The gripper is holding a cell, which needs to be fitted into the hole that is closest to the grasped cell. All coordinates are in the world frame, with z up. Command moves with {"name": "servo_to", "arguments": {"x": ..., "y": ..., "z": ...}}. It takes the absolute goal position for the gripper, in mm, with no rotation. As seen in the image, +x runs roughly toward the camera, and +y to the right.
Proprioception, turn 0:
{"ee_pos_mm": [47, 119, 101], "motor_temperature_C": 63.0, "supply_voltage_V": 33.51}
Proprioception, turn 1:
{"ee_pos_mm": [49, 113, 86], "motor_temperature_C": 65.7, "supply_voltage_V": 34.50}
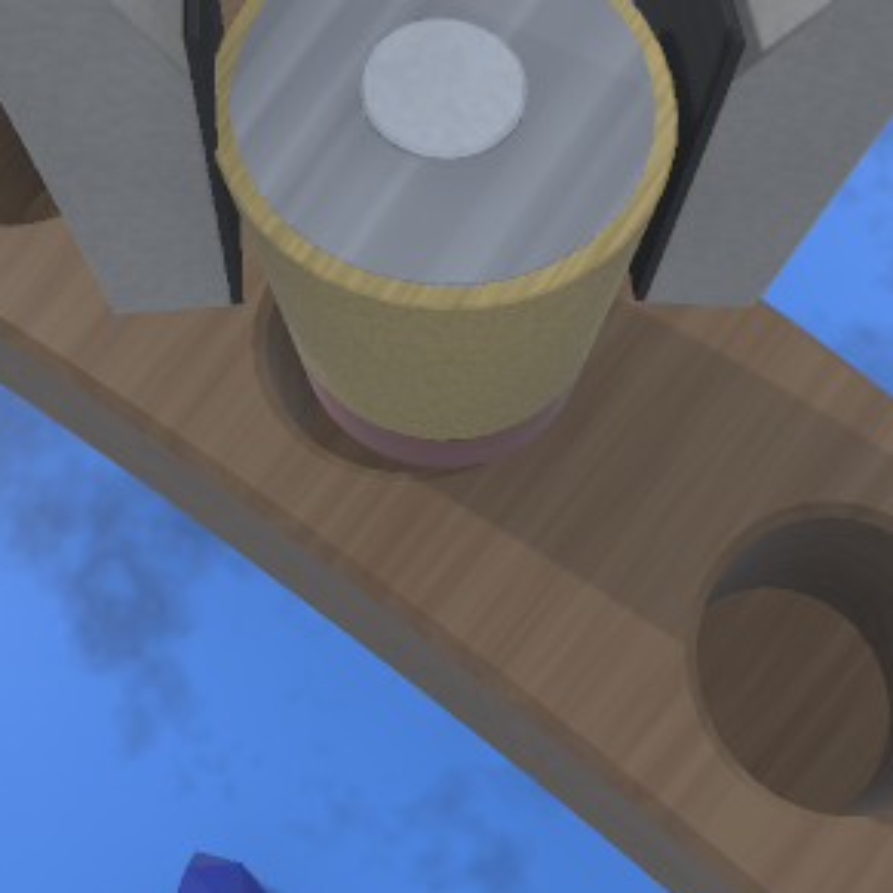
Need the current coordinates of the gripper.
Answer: [49, 113, 86]
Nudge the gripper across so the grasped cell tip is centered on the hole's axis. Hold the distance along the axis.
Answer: {"name": "servo_to", "arguments": {"x": 47, "y": 110, "z": 86}}
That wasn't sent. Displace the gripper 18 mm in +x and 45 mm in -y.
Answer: {"name": "servo_to", "arguments": {"x": 67, "y": 68, "z": 86}}
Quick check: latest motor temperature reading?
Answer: 65.7 C
